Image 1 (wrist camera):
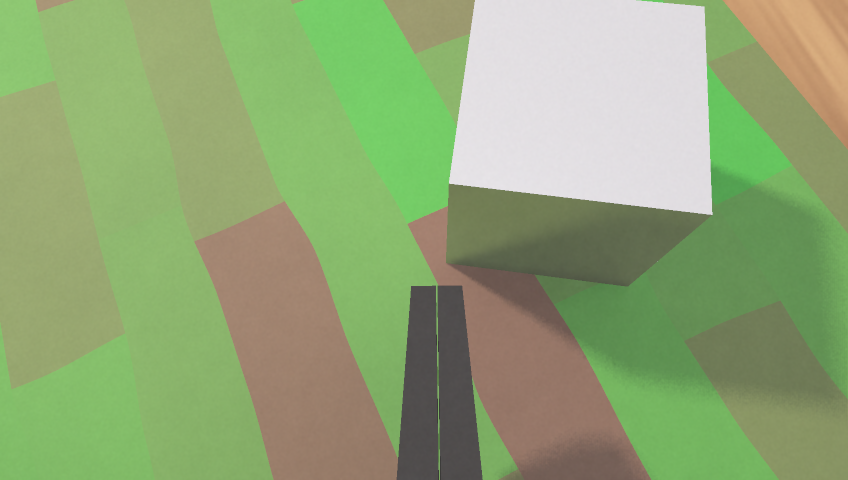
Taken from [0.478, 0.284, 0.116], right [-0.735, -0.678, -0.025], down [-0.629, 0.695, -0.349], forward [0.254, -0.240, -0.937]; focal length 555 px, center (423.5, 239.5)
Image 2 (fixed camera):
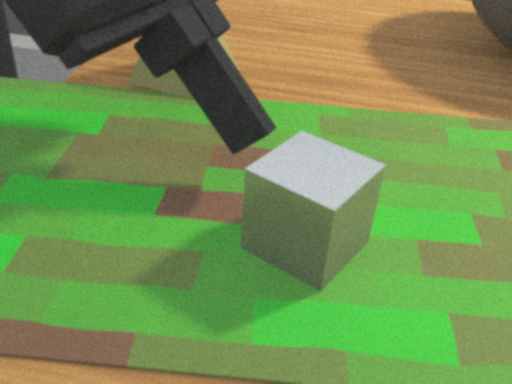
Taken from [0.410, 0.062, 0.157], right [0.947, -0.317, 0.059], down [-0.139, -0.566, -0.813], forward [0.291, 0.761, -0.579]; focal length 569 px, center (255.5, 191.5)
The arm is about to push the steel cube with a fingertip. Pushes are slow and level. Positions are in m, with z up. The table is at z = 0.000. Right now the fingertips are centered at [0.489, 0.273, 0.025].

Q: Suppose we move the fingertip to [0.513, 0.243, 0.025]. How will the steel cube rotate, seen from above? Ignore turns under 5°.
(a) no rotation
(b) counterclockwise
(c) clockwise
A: c

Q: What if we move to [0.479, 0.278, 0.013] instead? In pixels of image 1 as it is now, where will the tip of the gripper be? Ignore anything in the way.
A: [456, 418]

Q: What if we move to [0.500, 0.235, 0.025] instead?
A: [530, 156]
